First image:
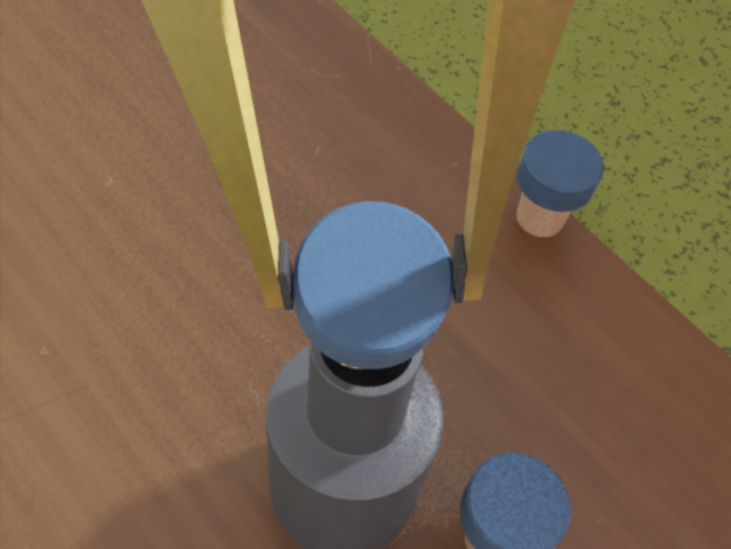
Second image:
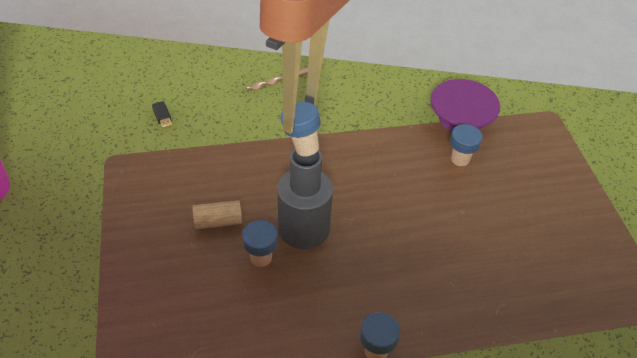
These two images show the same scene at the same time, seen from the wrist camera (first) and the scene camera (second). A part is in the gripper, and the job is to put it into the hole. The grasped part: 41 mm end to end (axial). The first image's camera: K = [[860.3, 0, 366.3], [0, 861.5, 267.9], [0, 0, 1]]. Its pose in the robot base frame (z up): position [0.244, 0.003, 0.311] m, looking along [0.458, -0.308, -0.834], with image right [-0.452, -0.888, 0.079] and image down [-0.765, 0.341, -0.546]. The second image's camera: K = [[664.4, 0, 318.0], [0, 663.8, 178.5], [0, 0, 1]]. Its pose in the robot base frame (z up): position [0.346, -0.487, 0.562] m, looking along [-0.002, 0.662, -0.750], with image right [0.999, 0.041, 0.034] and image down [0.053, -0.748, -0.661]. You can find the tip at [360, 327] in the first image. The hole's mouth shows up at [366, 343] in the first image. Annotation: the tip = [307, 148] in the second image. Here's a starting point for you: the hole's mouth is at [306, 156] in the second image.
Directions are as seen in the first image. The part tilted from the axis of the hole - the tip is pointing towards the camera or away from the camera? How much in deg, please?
Away, 13°
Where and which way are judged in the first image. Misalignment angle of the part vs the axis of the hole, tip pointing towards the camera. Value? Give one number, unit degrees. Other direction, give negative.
-13
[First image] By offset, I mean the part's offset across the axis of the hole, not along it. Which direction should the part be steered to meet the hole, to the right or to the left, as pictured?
It should be steered to the right.
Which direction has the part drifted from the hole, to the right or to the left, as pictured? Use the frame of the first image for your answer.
It has drifted to the left.
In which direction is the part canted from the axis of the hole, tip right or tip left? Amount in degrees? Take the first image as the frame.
Left, 2°
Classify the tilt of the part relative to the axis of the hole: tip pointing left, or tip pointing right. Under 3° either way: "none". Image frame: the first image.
none
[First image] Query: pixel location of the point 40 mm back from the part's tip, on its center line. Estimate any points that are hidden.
[374, 276]
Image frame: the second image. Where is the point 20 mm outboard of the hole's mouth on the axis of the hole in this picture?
[306, 141]
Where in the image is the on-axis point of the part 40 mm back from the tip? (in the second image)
[299, 114]
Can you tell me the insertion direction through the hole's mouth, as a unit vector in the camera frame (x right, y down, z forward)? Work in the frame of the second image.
[-0.03, 0.66, 0.75]
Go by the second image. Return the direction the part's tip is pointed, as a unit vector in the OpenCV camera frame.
[0.17, 0.73, 0.66]
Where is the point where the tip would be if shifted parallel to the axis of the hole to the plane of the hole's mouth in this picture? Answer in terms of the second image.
[307, 154]
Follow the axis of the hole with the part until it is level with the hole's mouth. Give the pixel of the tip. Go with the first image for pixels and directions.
[358, 343]
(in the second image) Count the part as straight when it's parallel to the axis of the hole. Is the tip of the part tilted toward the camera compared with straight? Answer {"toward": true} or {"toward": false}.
{"toward": true}
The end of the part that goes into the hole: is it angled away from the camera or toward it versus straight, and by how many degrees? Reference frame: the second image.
Toward the camera, 6°
